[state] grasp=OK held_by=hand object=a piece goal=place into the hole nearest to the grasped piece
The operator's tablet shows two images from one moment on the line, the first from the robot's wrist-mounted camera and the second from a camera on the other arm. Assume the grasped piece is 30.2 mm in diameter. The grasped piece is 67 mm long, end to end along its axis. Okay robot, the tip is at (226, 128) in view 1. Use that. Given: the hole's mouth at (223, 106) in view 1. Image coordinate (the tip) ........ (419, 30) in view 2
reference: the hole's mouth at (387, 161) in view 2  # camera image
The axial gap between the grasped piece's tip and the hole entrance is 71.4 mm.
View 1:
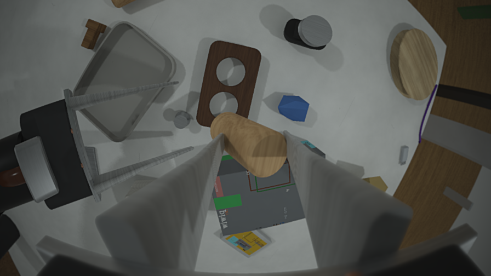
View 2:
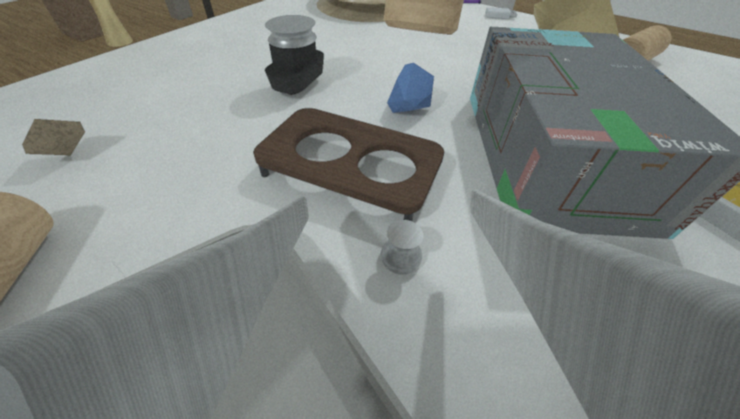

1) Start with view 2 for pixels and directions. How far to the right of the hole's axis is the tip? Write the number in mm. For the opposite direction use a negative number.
8.5

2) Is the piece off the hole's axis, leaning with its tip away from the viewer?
No

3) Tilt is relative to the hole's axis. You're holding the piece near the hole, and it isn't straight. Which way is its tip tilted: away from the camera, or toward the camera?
toward

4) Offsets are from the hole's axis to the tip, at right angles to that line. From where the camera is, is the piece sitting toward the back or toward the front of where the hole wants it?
front

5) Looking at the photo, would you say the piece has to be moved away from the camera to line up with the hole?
Yes
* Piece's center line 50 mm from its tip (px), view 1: (255, 147)
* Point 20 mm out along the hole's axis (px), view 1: (224, 109)
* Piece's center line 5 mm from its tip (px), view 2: (421, 16)
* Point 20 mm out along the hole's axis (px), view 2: (389, 131)
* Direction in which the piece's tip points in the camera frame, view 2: [-0.12, 0.88, 0.45]
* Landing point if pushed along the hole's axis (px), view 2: (402, 164)
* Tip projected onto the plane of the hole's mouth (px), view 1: (222, 113)
